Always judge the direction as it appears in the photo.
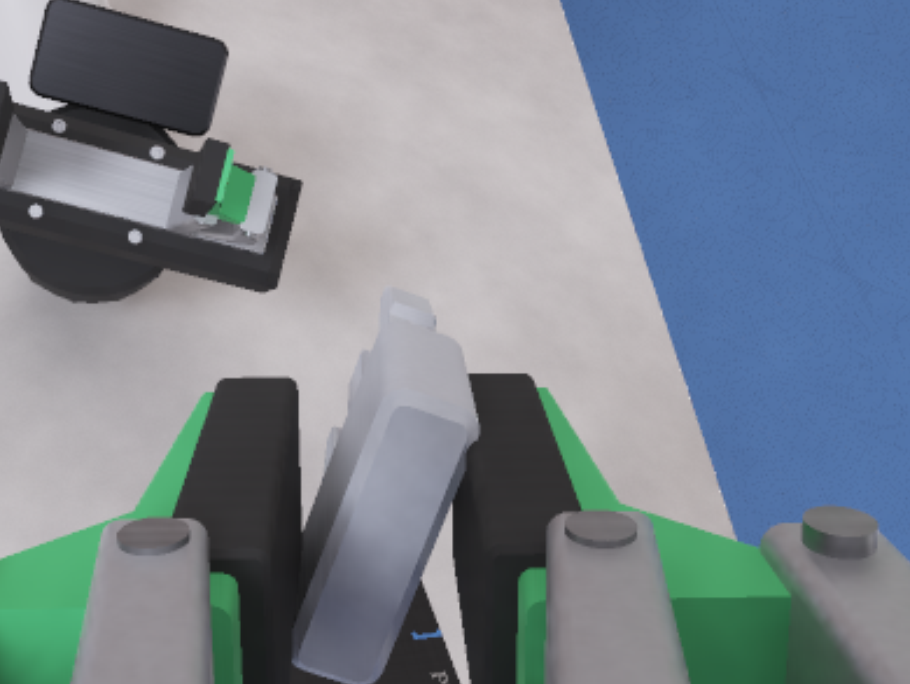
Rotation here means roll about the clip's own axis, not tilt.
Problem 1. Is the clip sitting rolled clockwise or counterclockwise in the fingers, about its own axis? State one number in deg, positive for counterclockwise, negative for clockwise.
-21
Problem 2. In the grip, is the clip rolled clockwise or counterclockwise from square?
Clockwise
